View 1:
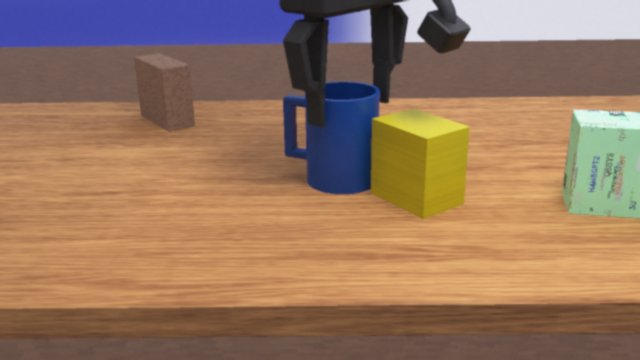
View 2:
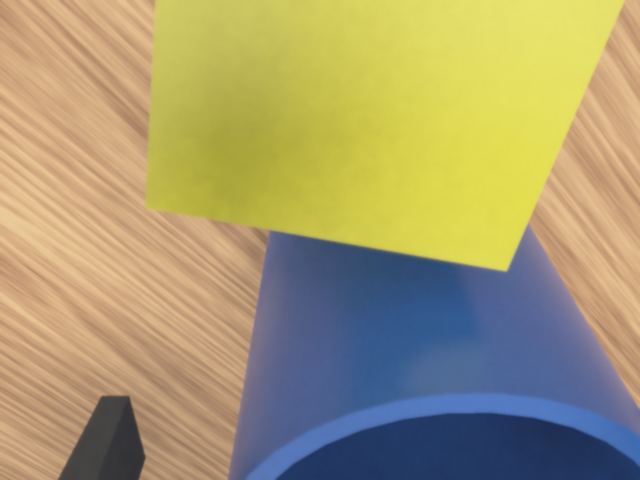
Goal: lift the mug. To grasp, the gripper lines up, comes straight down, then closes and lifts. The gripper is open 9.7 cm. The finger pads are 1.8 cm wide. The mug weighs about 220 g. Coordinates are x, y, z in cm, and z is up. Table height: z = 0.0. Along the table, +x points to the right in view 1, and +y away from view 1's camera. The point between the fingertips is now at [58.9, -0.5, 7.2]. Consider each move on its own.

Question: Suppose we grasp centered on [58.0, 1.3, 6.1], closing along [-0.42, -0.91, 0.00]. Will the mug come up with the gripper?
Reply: No.

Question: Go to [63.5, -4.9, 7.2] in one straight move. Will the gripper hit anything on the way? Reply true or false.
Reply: false
